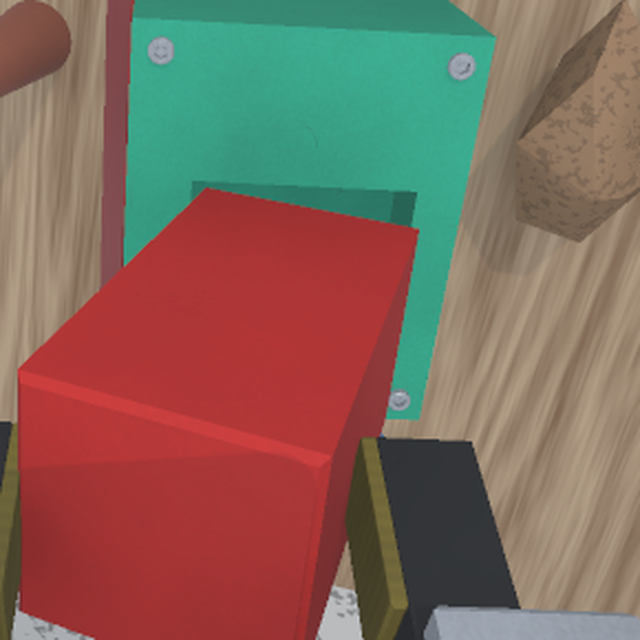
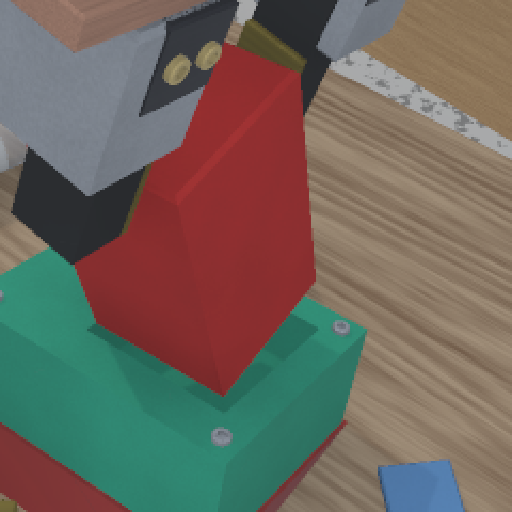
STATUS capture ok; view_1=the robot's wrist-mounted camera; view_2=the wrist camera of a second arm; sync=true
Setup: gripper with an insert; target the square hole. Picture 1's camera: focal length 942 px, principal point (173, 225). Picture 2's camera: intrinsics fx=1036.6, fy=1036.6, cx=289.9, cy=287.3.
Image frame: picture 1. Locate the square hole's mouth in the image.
(292, 285)
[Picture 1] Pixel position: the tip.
(298, 301)
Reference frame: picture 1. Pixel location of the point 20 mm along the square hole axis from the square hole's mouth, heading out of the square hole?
(305, 338)
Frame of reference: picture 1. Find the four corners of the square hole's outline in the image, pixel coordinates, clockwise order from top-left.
(192, 180), (417, 191), (383, 380), (179, 371)
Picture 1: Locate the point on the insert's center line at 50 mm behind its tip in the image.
(215, 443)
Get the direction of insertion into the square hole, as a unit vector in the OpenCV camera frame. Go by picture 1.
[0.00, -0.42, 0.91]
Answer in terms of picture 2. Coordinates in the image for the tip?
(207, 304)
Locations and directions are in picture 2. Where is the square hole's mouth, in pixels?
(206, 329)
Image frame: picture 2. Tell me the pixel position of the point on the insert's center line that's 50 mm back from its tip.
(177, 175)
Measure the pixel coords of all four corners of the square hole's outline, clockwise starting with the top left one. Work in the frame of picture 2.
(86, 329), (191, 258), (319, 328), (224, 413)
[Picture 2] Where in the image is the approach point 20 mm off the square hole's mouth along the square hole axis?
(215, 268)
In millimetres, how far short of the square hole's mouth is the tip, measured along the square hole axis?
8 mm
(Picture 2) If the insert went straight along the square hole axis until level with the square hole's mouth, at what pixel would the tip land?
(203, 327)
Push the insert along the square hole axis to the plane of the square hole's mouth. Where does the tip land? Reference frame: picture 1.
(293, 282)
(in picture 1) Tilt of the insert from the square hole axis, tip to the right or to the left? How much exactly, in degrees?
right, 20°
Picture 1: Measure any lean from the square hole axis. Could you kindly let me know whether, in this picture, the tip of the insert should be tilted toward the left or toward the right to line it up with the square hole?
The tip should be tilted toward the left.
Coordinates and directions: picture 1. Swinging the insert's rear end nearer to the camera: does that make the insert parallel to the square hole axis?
no
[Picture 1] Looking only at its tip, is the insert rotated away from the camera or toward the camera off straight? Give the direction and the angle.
Away from the camera, 9°
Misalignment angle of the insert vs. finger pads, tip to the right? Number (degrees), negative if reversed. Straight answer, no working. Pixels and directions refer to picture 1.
22
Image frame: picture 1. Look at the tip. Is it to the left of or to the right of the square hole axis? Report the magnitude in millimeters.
0 mm
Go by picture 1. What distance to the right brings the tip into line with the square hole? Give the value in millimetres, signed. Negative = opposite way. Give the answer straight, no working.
0
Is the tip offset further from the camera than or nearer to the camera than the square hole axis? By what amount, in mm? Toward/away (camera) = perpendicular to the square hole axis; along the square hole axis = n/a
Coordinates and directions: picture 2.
0 mm
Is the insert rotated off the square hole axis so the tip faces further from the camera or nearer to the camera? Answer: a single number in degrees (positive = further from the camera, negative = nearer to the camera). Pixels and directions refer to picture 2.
18
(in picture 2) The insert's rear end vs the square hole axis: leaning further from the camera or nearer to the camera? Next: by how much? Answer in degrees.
nearer, 18°
